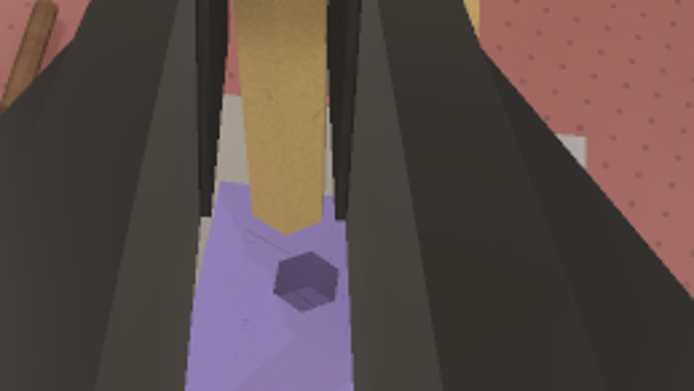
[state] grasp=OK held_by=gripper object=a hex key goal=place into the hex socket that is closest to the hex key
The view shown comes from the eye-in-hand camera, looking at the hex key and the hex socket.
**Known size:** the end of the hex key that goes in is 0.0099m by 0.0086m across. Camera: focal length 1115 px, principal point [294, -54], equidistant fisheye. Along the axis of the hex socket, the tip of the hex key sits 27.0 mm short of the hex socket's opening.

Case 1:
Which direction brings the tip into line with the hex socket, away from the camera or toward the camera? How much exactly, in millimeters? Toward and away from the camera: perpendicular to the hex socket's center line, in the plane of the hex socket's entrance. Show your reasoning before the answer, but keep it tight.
Tip at [289, 202], hex socket at [306, 281]
Gap along the axis ≈ 27.0 mm
Pushed straight in, it lands at [288, 296]
Its miss has a component of 15.6 px toward the camera
Scale that way ≈ 6.06 px/mm
Offset = 15.6 / 6.06 = 2.6 mm
Answer: Away, 2.6 mm
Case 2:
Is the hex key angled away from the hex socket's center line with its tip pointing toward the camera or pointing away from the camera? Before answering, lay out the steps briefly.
If it were straight, the hex key would be seen about 31° from end-on
It's seen about 28° from end-on
Its top leans 31 - 28 = 3° toward the camera, so its tip points away from the camera
Answer: Away
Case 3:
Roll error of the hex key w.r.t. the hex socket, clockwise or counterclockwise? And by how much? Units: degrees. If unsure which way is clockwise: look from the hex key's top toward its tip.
Counterclockwise, 3 degrees
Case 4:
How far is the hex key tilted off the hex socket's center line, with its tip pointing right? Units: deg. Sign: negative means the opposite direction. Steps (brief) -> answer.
Tip at [289, 202]
30 mm back along its center line: [284, 65]
If it were straight, that would be at [290, 54]
The difference has a component of 5.4 px left
At about 9.68 px/mm, that's 5.4 / 9.68 = 0.6 mm
Its top leans asin(0.6 / 30) = 1° that way, so its tip points right
Answer: 1
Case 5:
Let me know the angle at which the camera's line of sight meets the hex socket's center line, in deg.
27 degrees
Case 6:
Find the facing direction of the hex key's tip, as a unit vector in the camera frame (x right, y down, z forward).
[0.01, 0.66, 0.75]
